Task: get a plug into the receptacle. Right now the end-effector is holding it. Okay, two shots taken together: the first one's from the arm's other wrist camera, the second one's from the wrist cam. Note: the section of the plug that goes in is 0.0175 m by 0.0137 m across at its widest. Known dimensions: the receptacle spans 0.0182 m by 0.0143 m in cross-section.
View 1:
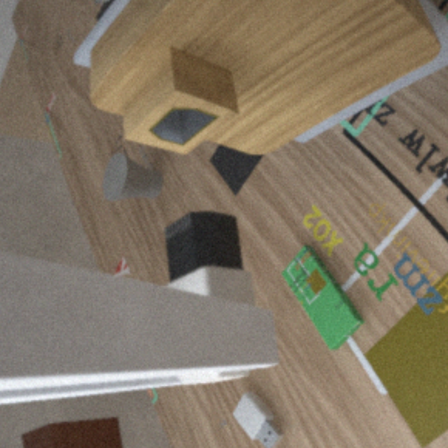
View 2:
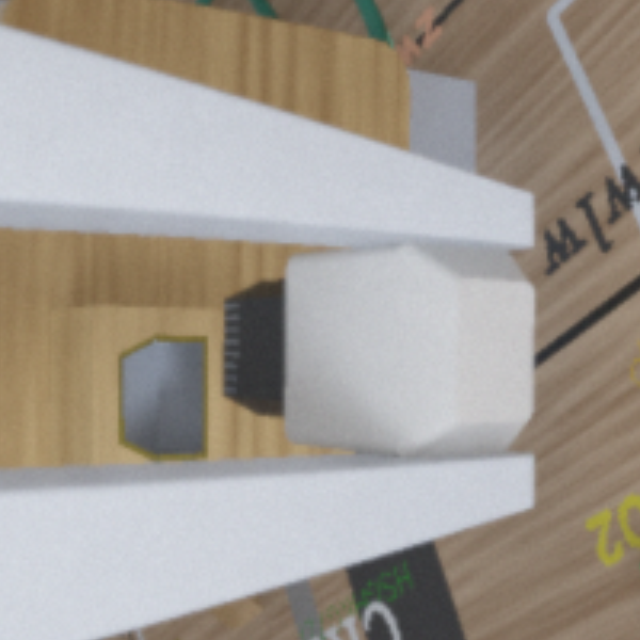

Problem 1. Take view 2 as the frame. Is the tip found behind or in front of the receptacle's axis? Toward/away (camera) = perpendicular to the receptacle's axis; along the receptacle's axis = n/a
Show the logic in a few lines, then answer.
View 2: tip at (267, 348), receptacle at (163, 398)
View 1: tip at (196, 223), receptacle at (180, 125)
Let g be the gap along the axis, d the offset away from view 2's camera, and s the offset downward in view 2
s ≈ -7.5 mm
In view 2 it looks 13.2 mm out along the axis: 0.45 g + 0.89 d + 0.04 s = 13.2
In view 1 it looks 27.6 mm out along the axis: 0.82 g + 0.37 d + 0.43 s = 27.6
Solving: g = 39.8 mm, d = -5.0 mm
=> in front
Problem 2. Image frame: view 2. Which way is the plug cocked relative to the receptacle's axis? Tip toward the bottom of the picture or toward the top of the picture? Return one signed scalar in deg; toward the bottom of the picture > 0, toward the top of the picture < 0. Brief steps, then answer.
Tip at (267, 348)
30 mm back along its center line: (412, 350)
If it were straight, that would be at (411, 345)
The difference has a component of 4.9 px toward the bottom of the picture
At about 9.06 px/mm, that's 4.9 / 9.06 = 0.5 mm
Its tail end leans asin(0.5 / 30) = 1° that way, so its tip points toward the top of the picture
=> -1
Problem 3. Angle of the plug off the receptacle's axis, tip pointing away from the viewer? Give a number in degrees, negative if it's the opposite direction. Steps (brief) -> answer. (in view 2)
If it were straight, the plug would be seen about 32° from end-on
It's seen about 32° from end-on
Its tail end leans 32 - 32 = 0°
=> 0
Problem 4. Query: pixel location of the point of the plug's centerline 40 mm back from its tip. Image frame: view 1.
(214, 366)
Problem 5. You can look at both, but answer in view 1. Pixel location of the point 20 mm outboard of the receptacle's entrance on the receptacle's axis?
(187, 177)
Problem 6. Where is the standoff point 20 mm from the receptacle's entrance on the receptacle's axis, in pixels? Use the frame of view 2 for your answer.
(225, 401)
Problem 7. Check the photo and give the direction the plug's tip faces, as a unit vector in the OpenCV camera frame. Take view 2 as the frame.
[-0.66, -0.02, 0.75]
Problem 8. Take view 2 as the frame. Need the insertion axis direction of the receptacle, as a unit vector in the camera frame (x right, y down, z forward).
[-0.65, 0.00, 0.76]
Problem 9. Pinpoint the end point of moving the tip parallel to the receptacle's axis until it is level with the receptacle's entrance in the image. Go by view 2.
(136, 351)
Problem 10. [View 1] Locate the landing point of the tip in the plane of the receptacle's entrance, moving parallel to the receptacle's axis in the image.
(182, 109)
